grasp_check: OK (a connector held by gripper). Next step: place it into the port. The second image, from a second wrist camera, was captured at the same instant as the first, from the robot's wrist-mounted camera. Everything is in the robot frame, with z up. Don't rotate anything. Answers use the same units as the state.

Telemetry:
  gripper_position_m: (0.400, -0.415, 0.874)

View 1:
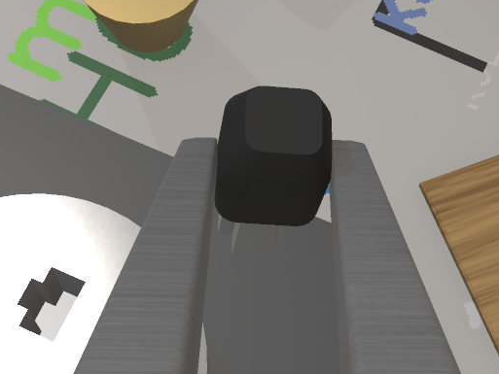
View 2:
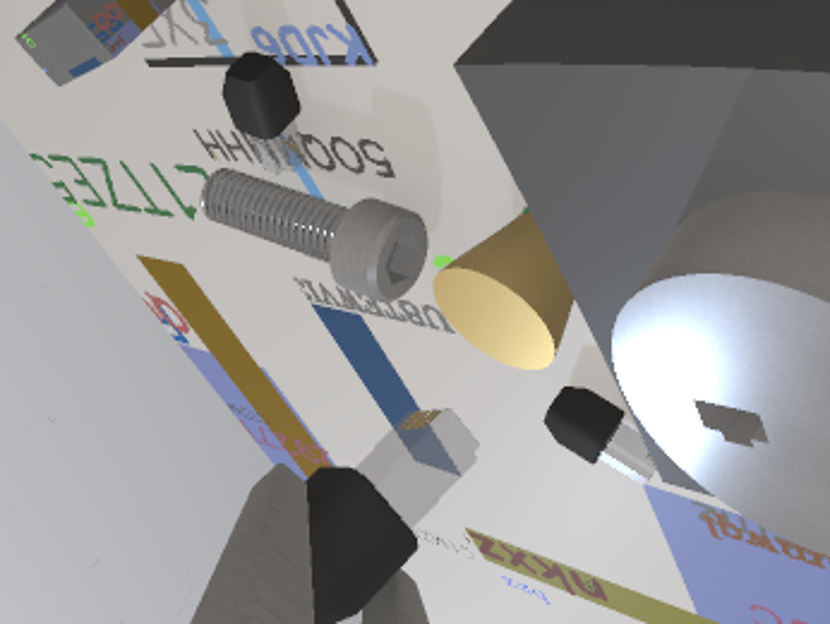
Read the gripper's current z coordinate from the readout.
0.874 m
